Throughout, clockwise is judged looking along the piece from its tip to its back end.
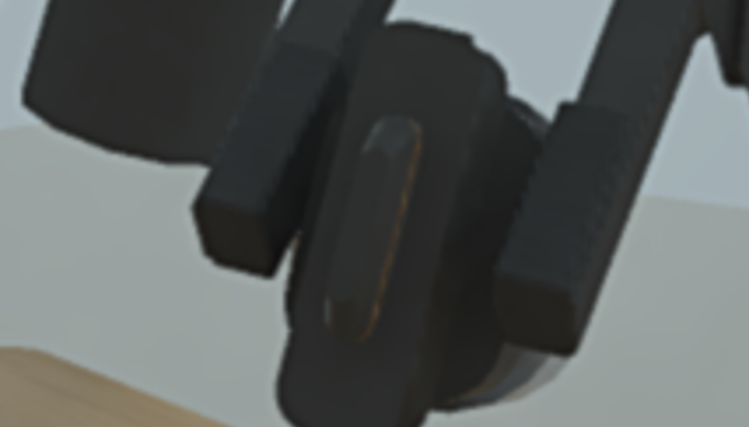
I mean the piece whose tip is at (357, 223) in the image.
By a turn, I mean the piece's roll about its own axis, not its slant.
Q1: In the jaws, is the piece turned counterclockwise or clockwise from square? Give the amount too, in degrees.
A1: Clockwise, 2 degrees
